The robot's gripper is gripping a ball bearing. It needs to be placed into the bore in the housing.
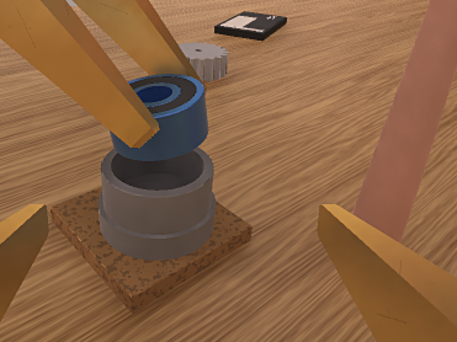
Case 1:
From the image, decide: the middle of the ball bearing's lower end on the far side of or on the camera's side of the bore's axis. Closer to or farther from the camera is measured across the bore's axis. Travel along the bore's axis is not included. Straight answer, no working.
camera's side
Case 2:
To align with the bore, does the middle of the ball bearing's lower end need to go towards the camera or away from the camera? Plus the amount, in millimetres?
2 mm away
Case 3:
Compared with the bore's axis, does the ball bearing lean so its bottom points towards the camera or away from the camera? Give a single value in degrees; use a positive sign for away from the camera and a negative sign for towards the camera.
2
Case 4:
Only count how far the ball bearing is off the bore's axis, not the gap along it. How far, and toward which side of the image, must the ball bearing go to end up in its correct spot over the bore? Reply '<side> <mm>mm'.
left 1mm
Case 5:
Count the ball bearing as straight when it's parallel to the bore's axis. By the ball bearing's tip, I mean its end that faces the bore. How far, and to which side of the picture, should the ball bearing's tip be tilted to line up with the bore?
9° to the left
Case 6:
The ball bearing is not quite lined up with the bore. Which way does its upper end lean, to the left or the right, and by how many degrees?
To the left, 9°
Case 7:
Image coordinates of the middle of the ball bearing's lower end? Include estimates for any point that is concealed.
(160, 133)
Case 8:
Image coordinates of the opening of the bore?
(157, 163)
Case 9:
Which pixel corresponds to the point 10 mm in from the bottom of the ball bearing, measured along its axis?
(156, 109)
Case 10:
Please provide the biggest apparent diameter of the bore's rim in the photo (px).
93
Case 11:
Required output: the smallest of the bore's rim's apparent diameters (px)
49
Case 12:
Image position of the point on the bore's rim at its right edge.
(203, 163)
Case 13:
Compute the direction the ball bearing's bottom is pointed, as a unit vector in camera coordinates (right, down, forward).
[0.12, 0.84, 0.54]
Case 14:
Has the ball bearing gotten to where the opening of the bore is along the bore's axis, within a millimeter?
no
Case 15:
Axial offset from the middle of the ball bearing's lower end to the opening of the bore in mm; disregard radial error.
14 mm
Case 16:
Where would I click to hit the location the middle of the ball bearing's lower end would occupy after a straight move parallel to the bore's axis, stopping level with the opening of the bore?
(160, 166)
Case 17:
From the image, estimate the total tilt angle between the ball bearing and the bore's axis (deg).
9
